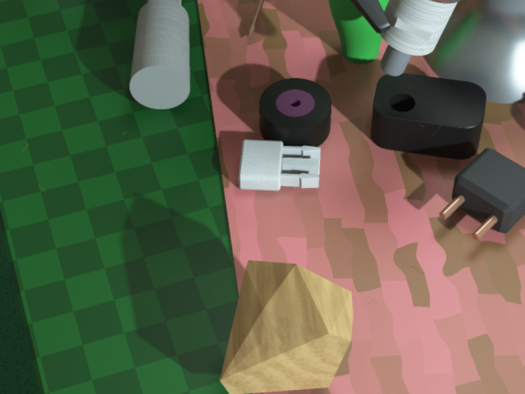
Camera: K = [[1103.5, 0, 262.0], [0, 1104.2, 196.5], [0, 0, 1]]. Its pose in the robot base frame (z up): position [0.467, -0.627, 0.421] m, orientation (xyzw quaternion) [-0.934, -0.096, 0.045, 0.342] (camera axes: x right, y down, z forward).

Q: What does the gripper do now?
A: Tilt the grasped part's rear end 16° left and 7° to the near side, pivoting on its tip. Shift the grasped part 7.2 mm right and 4.3 mm to the far side. Then slide it straight in.
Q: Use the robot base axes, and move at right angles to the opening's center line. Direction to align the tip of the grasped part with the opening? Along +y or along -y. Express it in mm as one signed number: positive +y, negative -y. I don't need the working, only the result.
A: 4.7
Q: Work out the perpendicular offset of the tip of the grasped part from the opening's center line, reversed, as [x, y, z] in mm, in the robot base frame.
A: [6.9, 4.7, 0.0]
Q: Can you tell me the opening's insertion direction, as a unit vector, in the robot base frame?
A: [0.00, 0.00, -1.00]
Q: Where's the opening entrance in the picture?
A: (402, 102)
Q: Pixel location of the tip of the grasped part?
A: (391, 68)
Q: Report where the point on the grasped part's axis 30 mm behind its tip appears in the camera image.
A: (413, 20)
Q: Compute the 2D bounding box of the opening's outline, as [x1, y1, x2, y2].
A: [389, 93, 415, 111]
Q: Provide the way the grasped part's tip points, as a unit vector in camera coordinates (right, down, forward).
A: [-0.27, 0.67, 0.69]
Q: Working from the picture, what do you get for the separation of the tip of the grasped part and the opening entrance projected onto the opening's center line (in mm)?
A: 26.6 mm
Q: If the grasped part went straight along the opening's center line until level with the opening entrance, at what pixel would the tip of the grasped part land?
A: (387, 107)
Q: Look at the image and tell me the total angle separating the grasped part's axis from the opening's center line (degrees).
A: 17°
